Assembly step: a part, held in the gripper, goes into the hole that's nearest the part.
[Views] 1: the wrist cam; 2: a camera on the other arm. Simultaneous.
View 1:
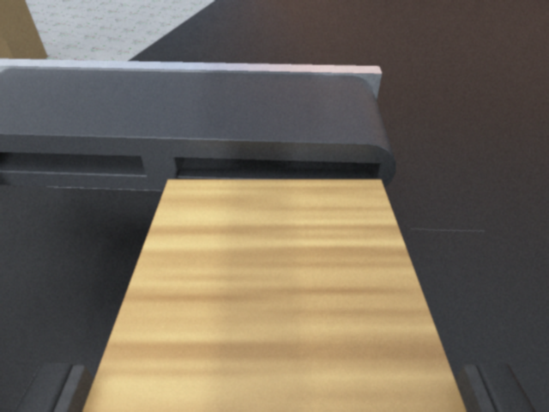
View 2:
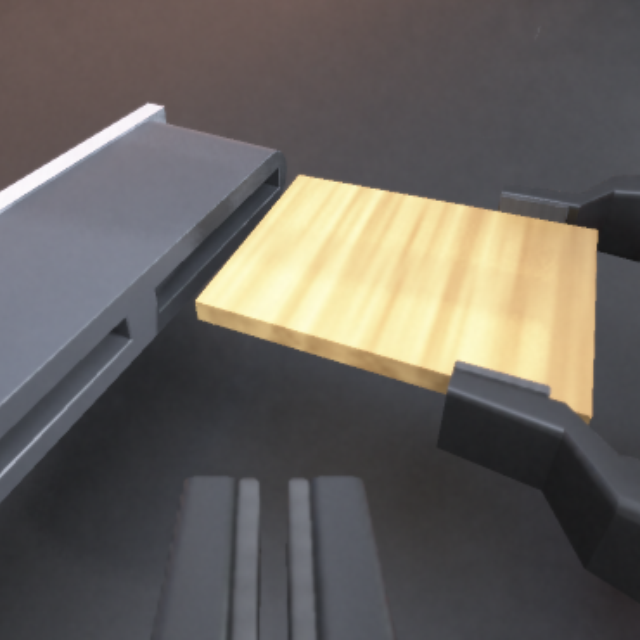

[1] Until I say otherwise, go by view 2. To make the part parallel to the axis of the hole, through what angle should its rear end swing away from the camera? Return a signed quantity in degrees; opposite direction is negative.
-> -1
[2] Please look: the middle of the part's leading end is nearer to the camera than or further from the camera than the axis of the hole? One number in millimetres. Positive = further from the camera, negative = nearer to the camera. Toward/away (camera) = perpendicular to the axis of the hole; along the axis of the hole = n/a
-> -0.5
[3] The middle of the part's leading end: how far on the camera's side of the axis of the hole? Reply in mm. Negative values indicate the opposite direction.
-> 0.5
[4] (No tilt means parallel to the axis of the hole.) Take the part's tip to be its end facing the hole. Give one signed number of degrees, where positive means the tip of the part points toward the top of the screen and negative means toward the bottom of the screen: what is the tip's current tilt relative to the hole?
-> -4
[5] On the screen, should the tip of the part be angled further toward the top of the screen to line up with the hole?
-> Yes
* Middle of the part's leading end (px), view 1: [274, 187]
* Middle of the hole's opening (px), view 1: [276, 170]
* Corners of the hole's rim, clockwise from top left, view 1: [174, 157], [380, 164], [376, 183], [178, 176]
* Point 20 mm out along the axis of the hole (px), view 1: [273, 209]
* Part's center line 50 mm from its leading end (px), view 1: [274, 317]
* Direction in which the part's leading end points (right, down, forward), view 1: [0.00, -0.64, 0.77]
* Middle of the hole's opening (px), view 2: [227, 230]
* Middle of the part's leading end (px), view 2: [254, 237]
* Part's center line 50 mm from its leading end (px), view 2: [418, 275]
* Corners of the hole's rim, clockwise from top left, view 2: [155, 288], [279, 167], [279, 187], [159, 311]
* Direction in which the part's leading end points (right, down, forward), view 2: [-0.91, -0.21, 0.37]
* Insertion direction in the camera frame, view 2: [-0.88, -0.27, 0.38]
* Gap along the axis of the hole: 10.0 mm
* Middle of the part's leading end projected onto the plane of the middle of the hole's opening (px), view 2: [227, 228]
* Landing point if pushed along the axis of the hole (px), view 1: [275, 169]
